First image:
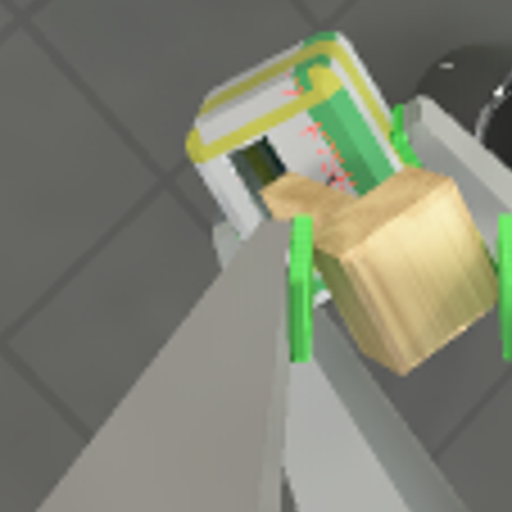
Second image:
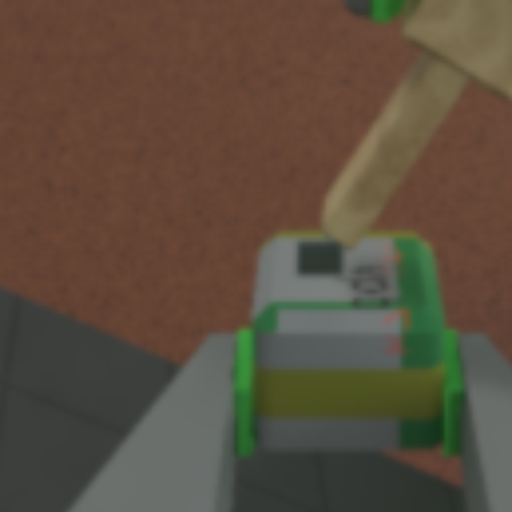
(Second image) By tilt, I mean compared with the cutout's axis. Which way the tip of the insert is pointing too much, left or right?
It points too much to the left.
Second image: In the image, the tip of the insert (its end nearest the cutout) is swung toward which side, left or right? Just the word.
left
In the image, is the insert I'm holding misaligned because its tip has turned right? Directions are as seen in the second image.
No
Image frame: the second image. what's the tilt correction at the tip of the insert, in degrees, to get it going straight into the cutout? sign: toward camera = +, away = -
+4.2°
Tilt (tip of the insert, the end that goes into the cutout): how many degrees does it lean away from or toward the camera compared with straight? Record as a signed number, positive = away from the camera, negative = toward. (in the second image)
4.2°
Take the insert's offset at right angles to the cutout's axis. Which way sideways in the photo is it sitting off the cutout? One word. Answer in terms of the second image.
right
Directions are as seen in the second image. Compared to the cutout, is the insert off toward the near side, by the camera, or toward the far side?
Toward the near side, 3.7 mm.
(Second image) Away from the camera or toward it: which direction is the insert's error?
Toward the camera.
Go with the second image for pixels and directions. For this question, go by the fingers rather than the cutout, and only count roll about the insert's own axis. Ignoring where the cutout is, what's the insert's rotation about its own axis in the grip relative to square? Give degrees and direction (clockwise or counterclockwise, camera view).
29.0° counterclockwise
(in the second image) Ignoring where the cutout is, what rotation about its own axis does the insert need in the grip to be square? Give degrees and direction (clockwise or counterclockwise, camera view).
29.0° clockwise
